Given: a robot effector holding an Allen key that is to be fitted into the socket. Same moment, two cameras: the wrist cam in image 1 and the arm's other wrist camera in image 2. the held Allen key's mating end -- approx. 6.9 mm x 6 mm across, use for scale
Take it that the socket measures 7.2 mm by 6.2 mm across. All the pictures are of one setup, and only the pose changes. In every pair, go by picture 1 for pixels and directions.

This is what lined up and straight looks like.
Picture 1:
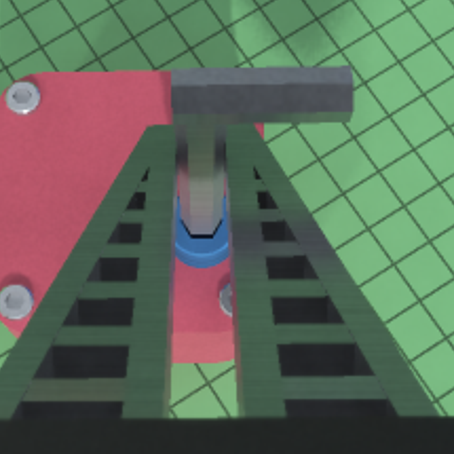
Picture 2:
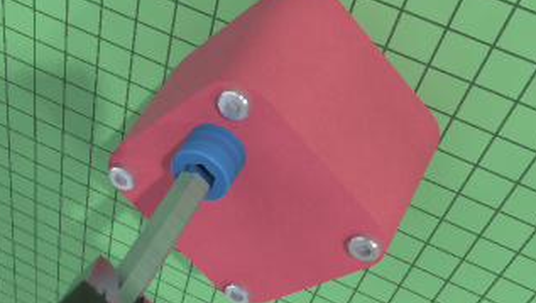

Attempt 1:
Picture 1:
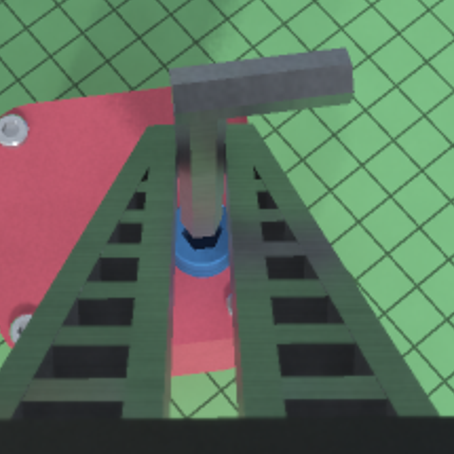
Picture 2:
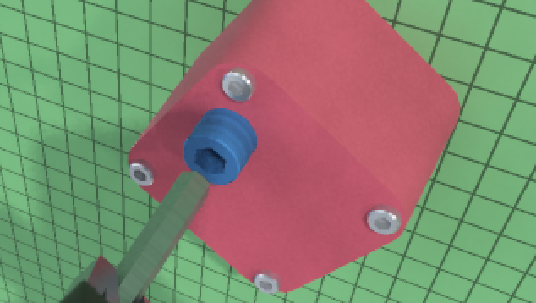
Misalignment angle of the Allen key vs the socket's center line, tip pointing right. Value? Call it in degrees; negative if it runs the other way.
0

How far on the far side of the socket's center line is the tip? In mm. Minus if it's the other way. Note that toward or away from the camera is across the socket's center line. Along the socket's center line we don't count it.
0.1

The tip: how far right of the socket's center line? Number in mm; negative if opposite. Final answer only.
-0.1

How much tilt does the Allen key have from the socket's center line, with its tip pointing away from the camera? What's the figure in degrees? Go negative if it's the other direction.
0

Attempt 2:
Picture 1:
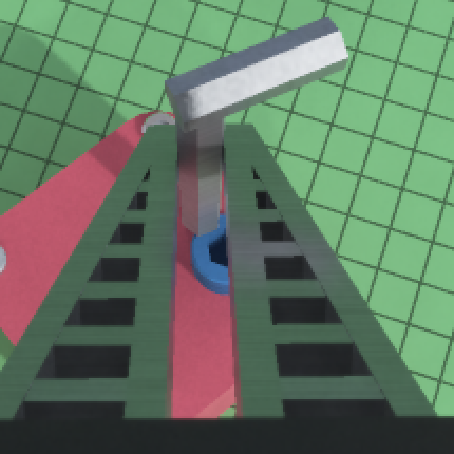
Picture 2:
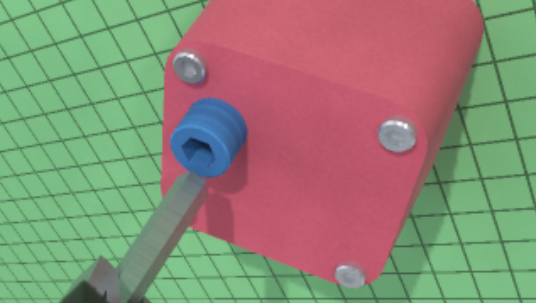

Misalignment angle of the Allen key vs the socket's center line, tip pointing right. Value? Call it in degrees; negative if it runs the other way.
0

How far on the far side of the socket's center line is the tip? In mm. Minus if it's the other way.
4.7

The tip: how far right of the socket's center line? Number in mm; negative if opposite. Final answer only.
-4.5

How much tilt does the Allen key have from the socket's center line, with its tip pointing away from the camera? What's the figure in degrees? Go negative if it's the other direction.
0

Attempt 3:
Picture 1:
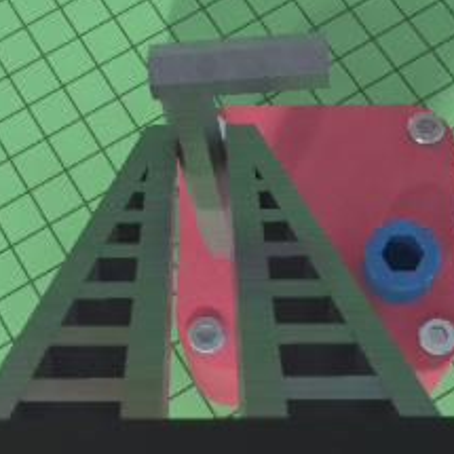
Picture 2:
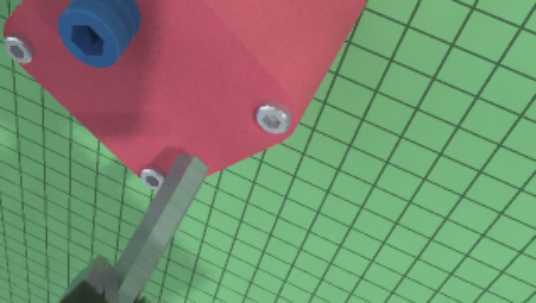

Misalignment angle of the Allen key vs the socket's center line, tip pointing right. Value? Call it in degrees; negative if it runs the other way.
4

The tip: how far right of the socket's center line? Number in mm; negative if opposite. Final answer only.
-29.2

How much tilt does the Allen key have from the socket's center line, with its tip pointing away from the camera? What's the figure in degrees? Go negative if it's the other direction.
-4

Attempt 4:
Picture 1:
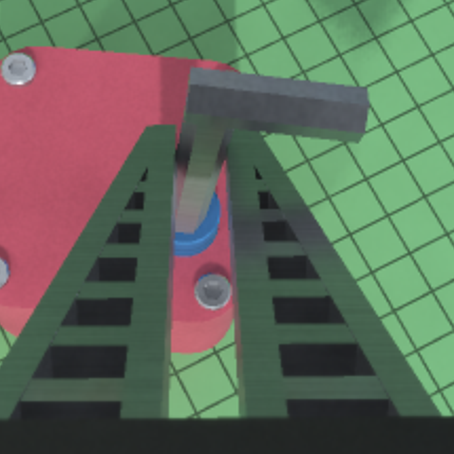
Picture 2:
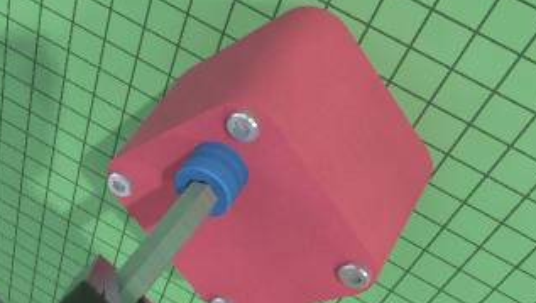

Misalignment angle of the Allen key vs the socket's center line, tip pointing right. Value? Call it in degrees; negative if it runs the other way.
-3

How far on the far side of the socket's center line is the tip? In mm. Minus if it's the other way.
-1.5

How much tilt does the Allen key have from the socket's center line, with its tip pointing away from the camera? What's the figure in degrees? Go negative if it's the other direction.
0

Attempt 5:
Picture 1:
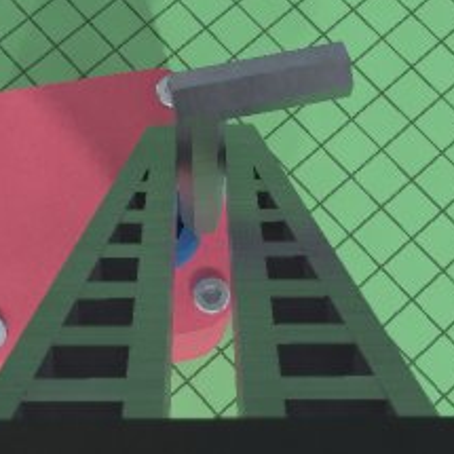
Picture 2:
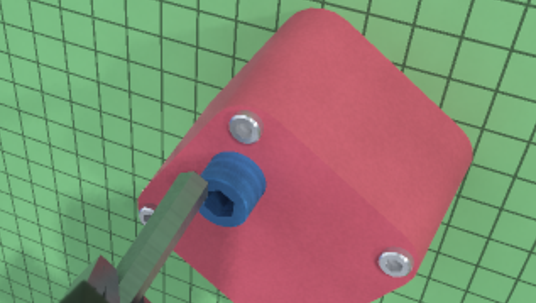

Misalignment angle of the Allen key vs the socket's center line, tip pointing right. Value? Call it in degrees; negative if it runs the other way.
2

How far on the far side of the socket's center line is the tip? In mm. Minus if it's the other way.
1.2

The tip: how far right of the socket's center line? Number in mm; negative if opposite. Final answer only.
6.0

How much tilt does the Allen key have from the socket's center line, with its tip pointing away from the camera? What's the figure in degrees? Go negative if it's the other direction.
0
